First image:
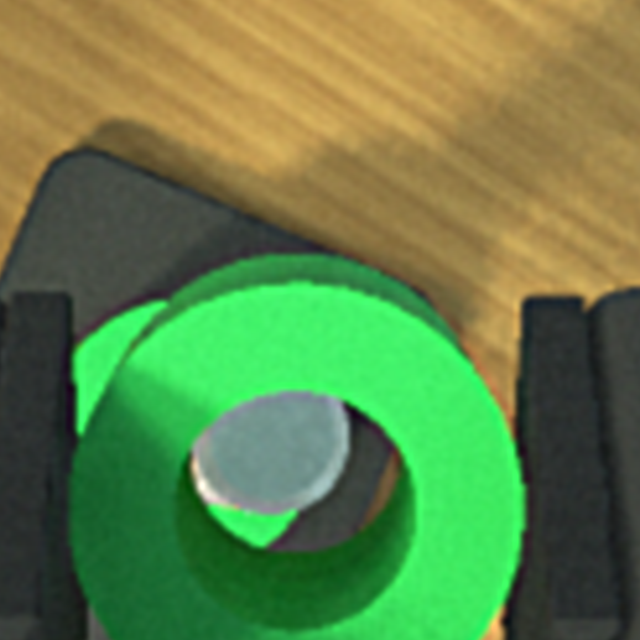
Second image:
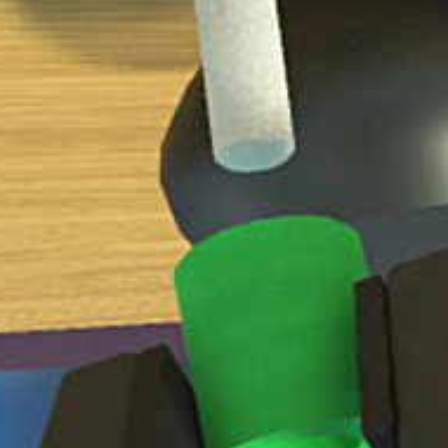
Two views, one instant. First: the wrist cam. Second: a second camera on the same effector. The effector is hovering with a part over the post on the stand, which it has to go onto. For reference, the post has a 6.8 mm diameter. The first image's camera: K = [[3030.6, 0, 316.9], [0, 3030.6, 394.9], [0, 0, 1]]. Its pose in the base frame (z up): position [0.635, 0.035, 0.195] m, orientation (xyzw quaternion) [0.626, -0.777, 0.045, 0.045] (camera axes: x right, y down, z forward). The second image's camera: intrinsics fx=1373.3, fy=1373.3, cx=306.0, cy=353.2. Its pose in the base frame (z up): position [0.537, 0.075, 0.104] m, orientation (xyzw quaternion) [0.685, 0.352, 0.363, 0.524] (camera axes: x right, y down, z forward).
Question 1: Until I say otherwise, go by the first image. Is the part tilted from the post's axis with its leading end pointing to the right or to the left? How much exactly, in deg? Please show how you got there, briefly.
Leading end at (296, 448)
10 mm back along its center line: (295, 483)
If it were straight, that would be at (328, 449)
The difference has a component of 32.4 px to the left
At about 27.16 px/mm, that's 32.4 / 27.16 = 1.2 mm
Its tail end leans asin(1.2 / 10) = 7° that way, so its leading end points to the right
=> 7 deg right
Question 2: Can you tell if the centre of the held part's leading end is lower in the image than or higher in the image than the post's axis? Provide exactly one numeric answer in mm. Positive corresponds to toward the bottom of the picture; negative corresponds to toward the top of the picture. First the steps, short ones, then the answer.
Leading end at (296, 448), post at (272, 436)
Gap along the axis ≈ 8.6 mm
Pushed straight on, it lands at (271, 448)
Its miss has a component of 12.0 px toward the bottom of the picture
Scale that way ≈ 23.46 px/mm
Offset = 12.0 / 23.46 = 0.5 mm
=> 0.5
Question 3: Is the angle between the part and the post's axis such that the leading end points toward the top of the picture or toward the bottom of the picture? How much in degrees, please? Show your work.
Leading end at (296, 448)
10 mm back along its center line: (295, 483)
If it were straight, that would be at (328, 449)
The difference has a component of 33.7 px toward the bottom of the picture
At about 27.38 px/mm, that's 33.7 / 27.38 = 1.2 mm
Its tail end leans asin(1.2 / 10) = 7° that way, so its leading end points toward the top of the picture
=> 7 deg up
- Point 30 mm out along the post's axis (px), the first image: (374, 435)
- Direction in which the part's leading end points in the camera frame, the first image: [-0.01, -0.11, 0.99]
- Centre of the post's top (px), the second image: (255, 160)
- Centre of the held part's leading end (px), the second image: (266, 258)
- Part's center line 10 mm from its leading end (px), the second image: (291, 371)
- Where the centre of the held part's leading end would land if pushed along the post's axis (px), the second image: (253, 158)
